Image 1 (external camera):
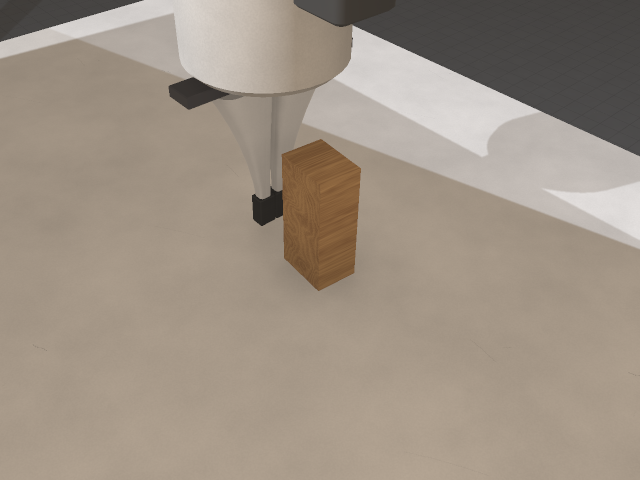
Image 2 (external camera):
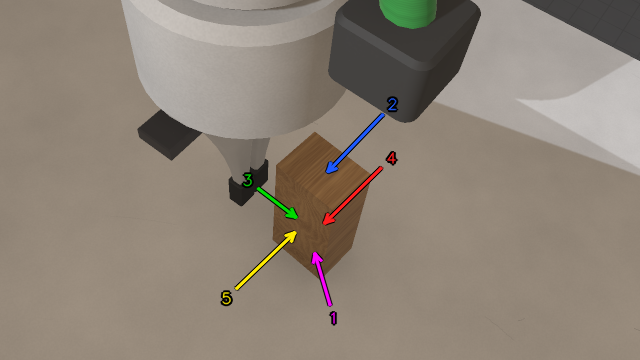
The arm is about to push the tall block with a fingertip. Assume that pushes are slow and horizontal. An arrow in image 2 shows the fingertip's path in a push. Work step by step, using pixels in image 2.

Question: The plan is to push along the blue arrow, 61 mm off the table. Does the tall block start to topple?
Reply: Center of mass: (317, 210)
Path: (382, 114) to (328, 171)
The push is 61 mm up, and the edge of the base is 12 mm past the center of mass.
Tipping takes table friction over about 0.2, and most tables have more.
Answer: Yes
